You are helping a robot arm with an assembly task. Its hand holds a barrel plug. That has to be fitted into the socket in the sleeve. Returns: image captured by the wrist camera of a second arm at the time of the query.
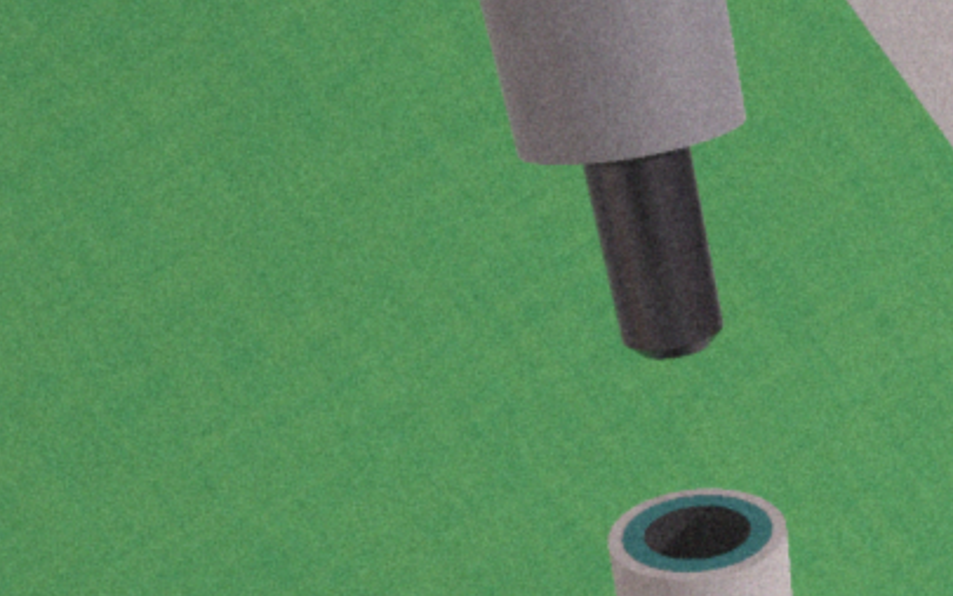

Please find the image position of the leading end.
(675,347)

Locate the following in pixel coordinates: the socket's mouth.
(697,532)

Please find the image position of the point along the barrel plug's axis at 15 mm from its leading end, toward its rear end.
(614,49)

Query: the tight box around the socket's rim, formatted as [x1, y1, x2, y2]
[643, 505, 751, 560]

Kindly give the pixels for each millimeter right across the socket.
17.4

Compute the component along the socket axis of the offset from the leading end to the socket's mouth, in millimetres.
11.5 mm

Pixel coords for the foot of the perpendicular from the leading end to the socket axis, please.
(676,346)

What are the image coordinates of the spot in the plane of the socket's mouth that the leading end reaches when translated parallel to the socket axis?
(697,532)

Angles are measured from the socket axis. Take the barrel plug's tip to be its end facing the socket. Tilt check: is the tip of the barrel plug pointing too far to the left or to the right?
right

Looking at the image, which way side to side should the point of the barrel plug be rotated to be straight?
Left

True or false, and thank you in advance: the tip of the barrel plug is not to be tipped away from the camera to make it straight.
False

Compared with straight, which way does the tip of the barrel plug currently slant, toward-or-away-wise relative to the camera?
Toward the camera
